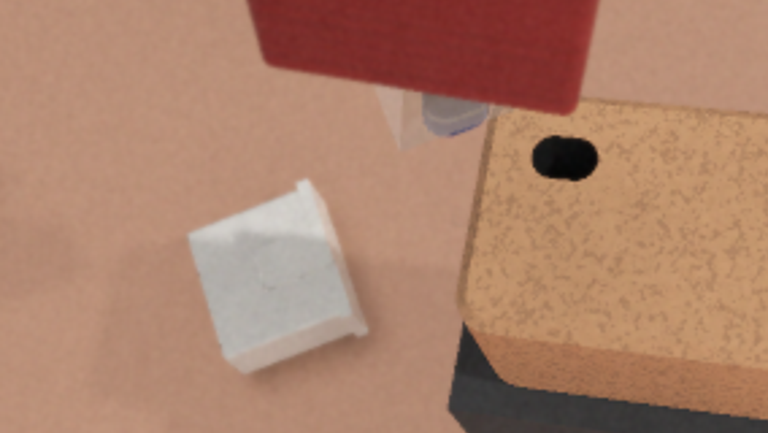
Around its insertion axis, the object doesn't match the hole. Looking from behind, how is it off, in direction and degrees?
Counter-clockwise by 31.3°
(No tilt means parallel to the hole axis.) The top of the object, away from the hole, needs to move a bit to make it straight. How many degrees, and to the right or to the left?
9.4° to the left
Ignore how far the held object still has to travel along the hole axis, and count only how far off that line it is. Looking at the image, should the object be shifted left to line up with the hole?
No
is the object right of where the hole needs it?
no
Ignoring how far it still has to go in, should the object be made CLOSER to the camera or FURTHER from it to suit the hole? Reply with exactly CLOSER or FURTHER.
CLOSER
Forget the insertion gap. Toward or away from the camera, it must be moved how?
Toward the camera
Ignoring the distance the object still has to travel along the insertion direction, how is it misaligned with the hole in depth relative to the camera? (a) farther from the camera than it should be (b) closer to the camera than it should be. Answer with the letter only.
a
